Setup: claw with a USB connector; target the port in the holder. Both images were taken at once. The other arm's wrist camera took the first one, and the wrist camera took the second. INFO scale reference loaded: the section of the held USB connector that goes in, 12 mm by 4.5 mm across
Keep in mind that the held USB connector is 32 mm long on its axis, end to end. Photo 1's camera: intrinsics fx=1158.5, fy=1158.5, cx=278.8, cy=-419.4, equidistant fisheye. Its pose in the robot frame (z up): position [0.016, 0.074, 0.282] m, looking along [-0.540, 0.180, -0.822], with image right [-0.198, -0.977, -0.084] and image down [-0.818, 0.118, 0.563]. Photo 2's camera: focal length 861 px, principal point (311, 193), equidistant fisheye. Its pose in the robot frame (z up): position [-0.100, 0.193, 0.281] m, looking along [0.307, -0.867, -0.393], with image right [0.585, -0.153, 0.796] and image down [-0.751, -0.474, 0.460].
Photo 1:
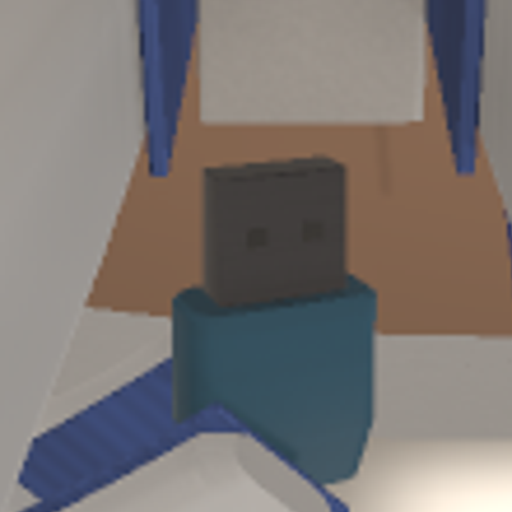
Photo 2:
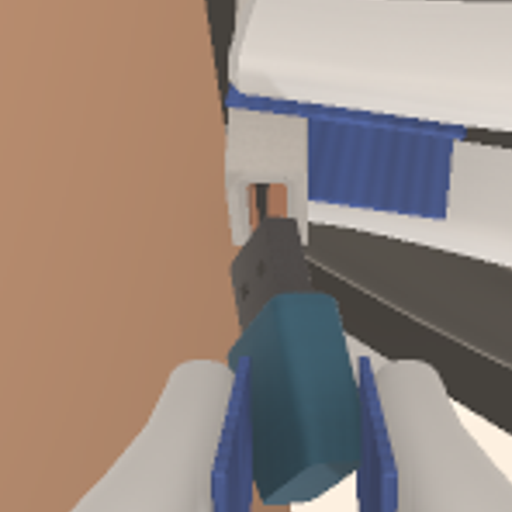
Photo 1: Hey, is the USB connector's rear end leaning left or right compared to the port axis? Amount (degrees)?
0 degrees

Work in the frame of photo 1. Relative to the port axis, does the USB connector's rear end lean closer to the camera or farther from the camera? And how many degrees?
Closer, 11 degrees

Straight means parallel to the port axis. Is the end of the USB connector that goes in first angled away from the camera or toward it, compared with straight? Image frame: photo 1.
away
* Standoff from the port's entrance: 0.007 m
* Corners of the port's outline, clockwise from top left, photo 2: (245, 183), (286, 183), (288, 236), (251, 236)
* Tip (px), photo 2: (261, 242)
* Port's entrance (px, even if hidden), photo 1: (312, 99)

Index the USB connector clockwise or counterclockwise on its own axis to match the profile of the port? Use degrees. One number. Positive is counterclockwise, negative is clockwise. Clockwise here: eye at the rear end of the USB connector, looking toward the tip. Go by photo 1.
+26
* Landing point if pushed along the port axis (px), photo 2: (263, 197)

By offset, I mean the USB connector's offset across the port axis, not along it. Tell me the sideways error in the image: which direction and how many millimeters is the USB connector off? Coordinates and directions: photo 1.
Left, 3 mm

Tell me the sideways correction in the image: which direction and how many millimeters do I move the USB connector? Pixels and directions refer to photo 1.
Right, 3 mm
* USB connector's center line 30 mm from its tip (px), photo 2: (308, 469)
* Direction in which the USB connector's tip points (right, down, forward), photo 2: [-0.20, -0.81, 0.56]

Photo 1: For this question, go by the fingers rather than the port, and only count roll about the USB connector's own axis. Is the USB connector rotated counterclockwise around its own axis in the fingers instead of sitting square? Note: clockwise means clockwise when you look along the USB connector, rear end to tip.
No
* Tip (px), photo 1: (274, 167)
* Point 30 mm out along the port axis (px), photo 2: (262, 425)
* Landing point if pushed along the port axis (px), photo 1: (273, 97)
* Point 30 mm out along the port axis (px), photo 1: (312, 379)
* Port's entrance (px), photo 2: (268, 211)
